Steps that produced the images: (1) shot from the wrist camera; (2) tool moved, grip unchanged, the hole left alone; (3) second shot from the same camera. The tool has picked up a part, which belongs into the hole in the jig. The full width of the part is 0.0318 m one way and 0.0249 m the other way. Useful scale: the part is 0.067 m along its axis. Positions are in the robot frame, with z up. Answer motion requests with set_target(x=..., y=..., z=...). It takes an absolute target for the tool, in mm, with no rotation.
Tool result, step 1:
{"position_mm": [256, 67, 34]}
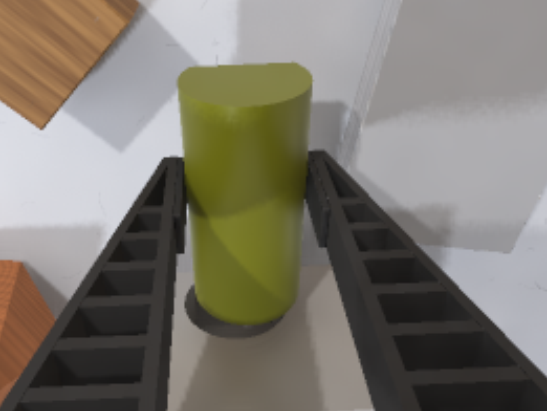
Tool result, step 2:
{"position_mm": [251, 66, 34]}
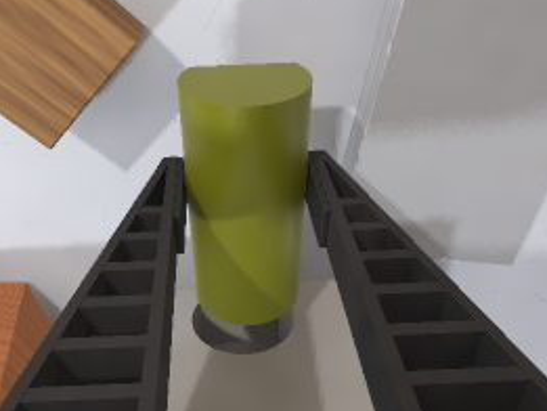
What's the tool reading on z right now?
34
